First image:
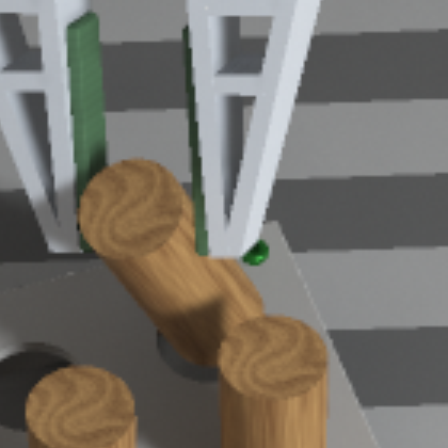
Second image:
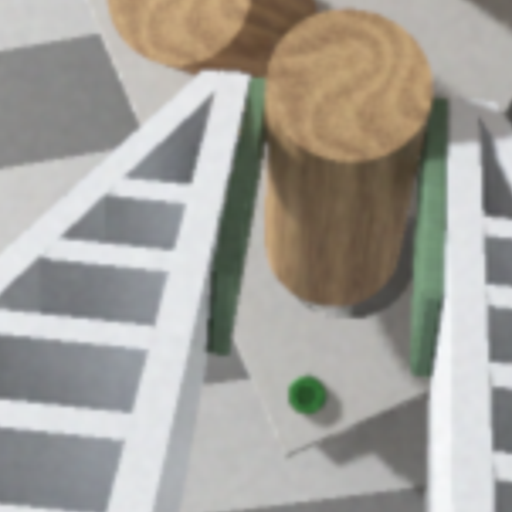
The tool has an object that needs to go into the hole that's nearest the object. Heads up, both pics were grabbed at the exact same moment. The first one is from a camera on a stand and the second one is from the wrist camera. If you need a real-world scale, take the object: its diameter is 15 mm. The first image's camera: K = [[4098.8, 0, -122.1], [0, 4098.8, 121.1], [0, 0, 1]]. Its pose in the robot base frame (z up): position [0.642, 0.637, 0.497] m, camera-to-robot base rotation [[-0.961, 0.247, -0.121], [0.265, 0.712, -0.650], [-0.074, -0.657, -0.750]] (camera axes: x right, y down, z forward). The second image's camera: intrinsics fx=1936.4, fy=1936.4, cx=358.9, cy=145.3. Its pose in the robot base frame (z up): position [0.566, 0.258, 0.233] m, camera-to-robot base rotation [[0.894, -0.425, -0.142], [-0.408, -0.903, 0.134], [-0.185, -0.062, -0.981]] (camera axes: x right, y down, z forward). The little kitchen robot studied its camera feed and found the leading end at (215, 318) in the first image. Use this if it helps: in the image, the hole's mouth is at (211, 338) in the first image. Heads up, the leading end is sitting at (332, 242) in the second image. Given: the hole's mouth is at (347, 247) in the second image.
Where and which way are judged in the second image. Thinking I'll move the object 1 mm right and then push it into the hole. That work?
Not yet. Swing the object's rear end 13 deg left and 18 deg toward the bottom of the picture, pivoting on its leading end. Then make that move, and push it straight in.
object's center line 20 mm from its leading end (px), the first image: (177, 270)
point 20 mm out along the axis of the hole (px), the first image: (210, 253)
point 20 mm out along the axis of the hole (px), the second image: (310, 245)
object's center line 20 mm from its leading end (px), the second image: (339, 178)
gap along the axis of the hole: 5 mm
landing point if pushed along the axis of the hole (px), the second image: (342, 242)
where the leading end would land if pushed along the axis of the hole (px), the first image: (215, 341)
